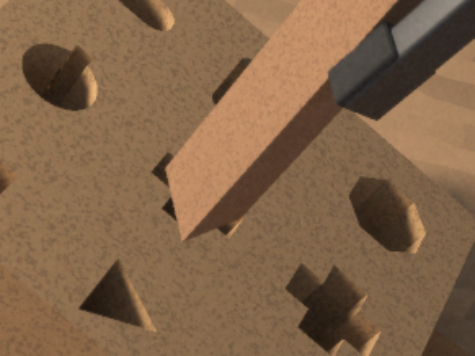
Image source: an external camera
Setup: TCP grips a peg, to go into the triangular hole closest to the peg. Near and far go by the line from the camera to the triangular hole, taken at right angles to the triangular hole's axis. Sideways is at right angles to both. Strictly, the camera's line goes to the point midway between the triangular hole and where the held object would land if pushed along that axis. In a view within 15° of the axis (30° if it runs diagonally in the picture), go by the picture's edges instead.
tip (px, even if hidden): (194, 211)
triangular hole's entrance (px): (118, 299)
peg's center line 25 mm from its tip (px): (245, 153)
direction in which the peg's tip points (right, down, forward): [-0.46, 0.50, 0.73]
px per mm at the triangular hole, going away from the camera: 2.5
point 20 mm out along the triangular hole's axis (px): (151, 263)
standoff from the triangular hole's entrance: 38.6 mm
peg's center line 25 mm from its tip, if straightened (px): (244, 156)
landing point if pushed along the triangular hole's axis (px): (127, 284)
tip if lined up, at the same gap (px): (184, 227)
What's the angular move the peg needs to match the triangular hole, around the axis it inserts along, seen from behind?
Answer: 39 degrees clockwise
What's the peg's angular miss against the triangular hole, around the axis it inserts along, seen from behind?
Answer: 39 degrees counterclockwise
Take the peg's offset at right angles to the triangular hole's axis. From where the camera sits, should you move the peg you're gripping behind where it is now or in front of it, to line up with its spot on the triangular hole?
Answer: In front
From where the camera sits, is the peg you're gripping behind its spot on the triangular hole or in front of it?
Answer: Behind
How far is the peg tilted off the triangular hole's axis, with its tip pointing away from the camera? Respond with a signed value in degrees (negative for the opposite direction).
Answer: -3
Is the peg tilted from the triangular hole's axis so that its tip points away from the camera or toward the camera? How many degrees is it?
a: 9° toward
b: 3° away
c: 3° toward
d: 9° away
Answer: c
